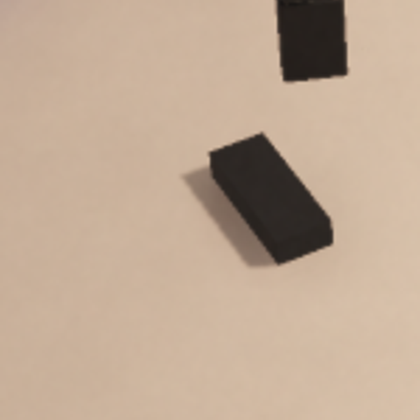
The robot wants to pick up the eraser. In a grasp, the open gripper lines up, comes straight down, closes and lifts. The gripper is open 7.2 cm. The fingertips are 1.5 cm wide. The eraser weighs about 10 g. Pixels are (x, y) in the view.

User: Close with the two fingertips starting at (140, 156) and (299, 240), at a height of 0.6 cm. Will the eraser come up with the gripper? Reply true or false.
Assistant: false
